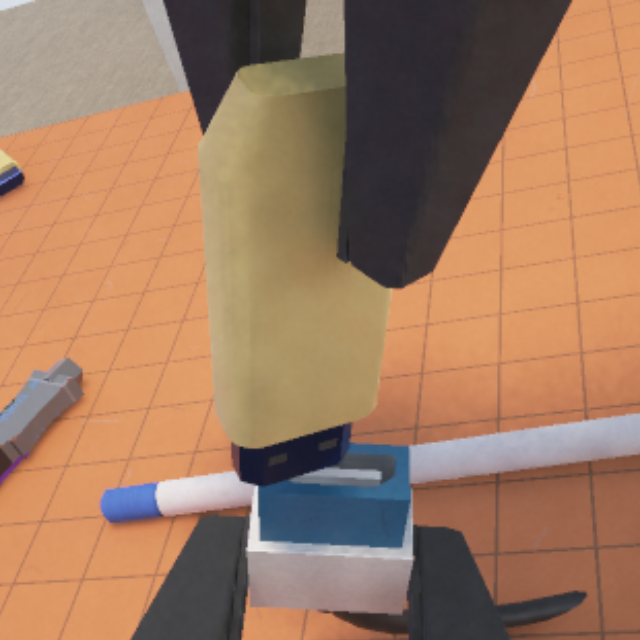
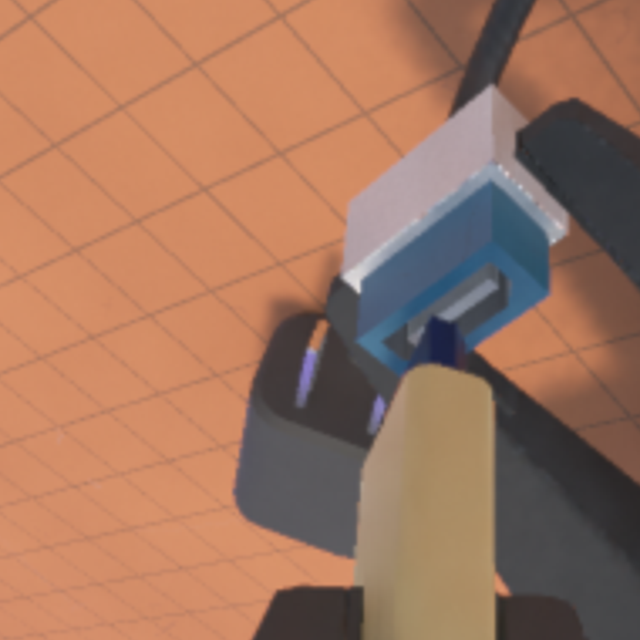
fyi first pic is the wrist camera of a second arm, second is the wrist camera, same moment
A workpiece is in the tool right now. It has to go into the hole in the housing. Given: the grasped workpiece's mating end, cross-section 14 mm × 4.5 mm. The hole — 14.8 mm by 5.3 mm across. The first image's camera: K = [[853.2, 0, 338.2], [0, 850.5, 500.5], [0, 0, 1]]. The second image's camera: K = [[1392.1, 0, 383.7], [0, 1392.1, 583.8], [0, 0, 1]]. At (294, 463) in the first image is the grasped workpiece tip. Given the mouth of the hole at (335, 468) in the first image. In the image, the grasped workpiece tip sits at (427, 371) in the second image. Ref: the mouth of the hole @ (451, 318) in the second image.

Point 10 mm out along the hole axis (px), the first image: (339, 411)
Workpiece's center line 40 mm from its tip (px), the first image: (306, 139)
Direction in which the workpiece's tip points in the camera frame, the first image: [-0.07, 0.64, 0.77]
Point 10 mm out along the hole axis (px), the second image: (450, 386)
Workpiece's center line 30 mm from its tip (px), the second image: (419, 595)
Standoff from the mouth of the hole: 3 mm
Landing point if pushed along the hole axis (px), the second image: (428, 354)
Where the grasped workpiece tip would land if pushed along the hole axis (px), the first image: (294, 477)
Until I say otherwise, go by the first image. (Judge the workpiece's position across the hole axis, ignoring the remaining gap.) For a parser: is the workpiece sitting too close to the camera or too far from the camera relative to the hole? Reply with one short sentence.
It is too close to the camera.
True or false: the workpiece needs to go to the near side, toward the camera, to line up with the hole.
False
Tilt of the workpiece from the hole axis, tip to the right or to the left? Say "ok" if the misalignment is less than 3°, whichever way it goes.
ok
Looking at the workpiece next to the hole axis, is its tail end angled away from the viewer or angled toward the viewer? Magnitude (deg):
Away, 1°
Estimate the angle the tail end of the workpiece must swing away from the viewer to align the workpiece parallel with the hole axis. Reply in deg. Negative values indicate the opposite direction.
-1
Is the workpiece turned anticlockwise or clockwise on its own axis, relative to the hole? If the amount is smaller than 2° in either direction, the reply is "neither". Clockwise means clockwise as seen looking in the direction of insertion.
Anticlockwise
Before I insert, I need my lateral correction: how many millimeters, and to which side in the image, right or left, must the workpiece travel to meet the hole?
5 mm, right
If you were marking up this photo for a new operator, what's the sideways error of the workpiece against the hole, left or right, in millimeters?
Left, 5 mm
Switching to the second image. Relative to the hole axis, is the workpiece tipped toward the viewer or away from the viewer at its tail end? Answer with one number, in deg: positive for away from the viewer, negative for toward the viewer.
-1
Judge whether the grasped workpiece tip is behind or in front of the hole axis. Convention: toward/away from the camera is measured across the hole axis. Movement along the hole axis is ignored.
Behind
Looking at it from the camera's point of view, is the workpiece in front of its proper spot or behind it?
behind
